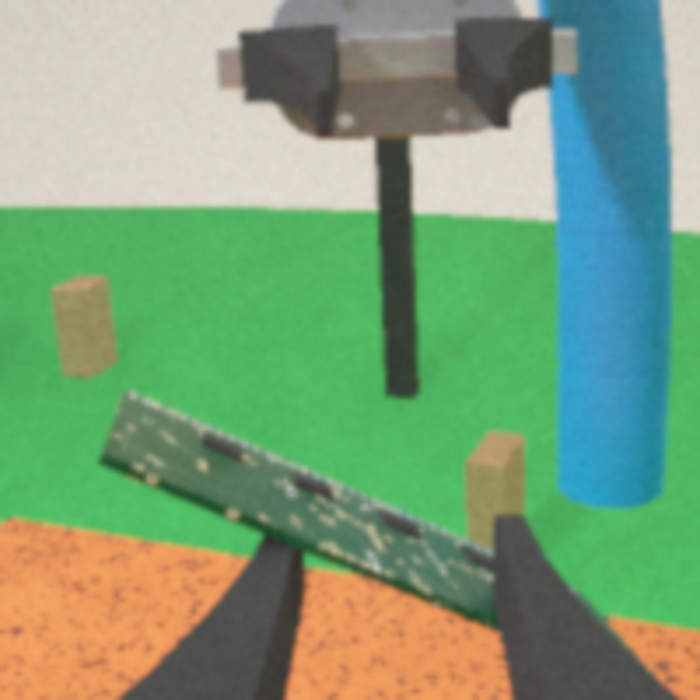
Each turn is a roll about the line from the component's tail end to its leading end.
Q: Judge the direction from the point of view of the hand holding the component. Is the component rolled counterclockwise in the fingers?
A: No
